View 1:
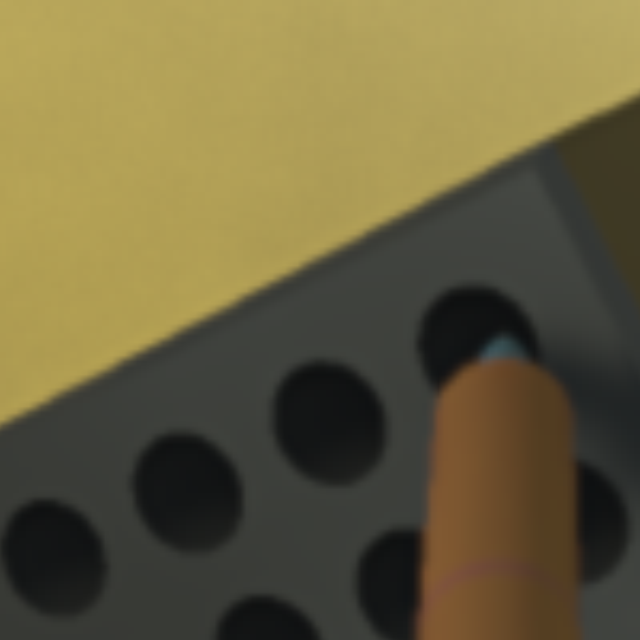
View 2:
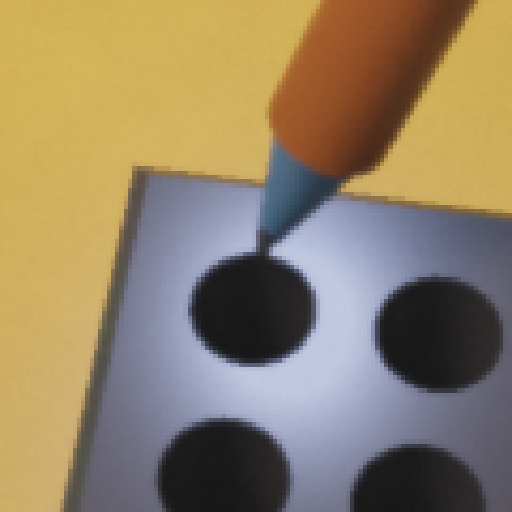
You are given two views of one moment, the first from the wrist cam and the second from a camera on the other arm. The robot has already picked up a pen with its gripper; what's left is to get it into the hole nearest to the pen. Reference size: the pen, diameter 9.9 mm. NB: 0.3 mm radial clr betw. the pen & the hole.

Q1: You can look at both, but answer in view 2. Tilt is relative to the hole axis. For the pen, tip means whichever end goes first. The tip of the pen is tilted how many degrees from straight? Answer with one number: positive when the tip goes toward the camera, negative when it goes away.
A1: +12.0°
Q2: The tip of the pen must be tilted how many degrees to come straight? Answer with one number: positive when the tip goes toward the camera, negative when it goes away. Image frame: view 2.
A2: -12.0°
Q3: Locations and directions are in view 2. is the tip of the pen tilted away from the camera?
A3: no
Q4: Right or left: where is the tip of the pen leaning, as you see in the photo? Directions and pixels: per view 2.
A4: left
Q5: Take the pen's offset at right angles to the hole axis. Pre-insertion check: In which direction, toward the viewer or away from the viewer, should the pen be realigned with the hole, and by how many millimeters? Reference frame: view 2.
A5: Toward the viewer, 3.8 mm
